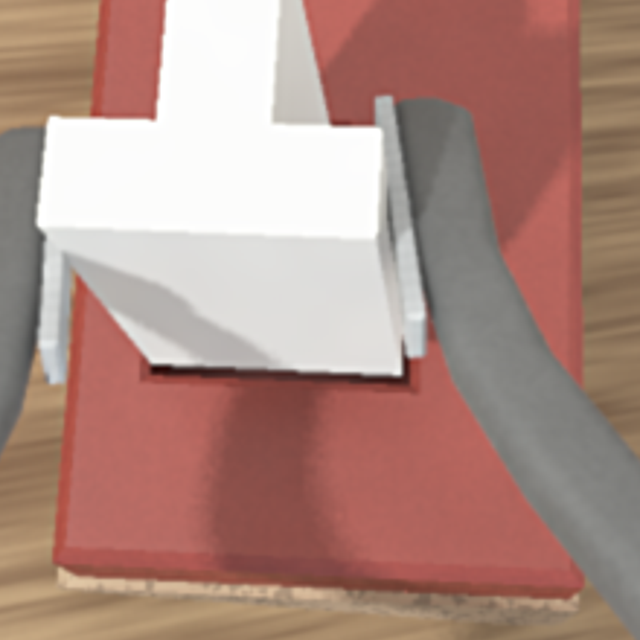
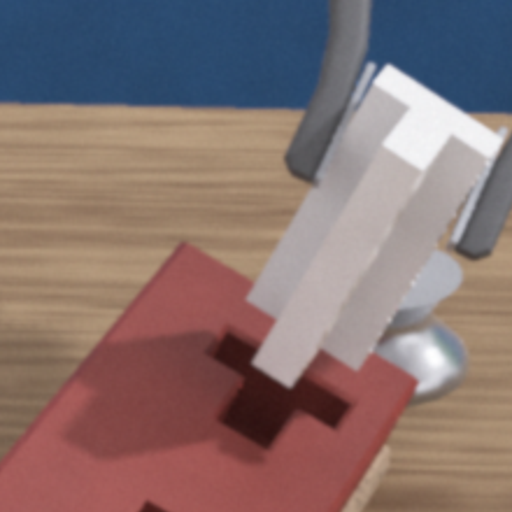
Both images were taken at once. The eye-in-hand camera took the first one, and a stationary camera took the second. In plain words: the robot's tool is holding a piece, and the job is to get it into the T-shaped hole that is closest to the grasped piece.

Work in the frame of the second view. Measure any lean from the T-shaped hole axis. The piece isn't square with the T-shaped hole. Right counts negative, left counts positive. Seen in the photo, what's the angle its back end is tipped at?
-2°
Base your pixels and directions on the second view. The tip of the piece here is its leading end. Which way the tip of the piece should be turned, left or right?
It should be turned to the right.
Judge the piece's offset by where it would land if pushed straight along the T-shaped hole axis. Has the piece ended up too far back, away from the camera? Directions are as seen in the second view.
Yes
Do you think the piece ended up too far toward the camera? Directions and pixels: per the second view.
No
